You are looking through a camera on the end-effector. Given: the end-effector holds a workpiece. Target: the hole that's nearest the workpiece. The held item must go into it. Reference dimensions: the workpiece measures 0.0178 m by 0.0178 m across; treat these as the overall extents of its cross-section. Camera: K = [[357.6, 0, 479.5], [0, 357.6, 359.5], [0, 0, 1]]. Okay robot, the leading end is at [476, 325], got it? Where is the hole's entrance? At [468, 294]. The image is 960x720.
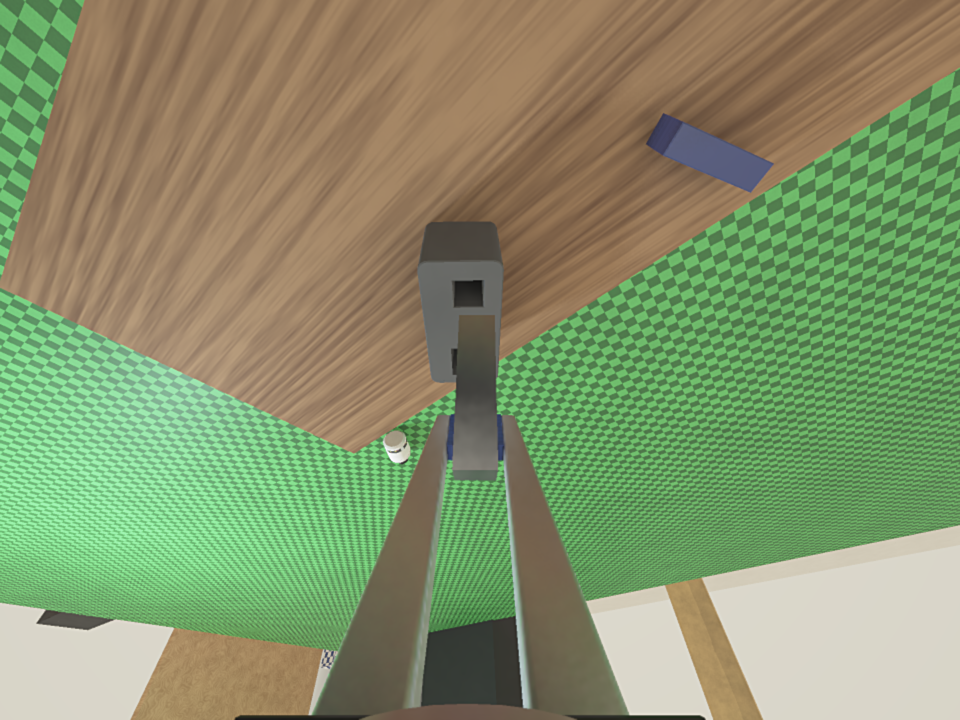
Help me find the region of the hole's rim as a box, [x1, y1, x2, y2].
[452, 280, 484, 307]
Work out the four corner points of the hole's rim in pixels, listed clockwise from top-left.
[452, 280], [484, 280], [483, 306], [453, 307]
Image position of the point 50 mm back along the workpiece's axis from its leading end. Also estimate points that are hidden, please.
[475, 416]
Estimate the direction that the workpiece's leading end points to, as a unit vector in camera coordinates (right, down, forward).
[0.00, -0.86, 0.52]
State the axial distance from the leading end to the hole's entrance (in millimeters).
35.5 mm
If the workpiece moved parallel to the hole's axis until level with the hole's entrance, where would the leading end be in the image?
[475, 288]
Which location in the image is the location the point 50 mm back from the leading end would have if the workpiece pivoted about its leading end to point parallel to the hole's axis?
[480, 399]
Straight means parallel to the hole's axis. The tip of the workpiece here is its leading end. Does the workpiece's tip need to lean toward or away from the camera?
It needs to lean away from the camera.
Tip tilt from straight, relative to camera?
16° toward the camera.
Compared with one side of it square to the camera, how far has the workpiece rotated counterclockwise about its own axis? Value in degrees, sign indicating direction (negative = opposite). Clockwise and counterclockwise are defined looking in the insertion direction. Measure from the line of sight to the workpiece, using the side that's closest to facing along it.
1
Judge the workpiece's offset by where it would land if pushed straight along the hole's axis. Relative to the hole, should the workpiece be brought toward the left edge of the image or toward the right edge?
It should be brought toward the left edge.
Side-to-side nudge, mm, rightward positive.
-4.1 mm
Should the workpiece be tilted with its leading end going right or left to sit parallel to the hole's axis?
Left
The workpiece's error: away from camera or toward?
Toward the camera.
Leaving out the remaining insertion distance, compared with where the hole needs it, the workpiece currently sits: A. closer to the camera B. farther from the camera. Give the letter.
A
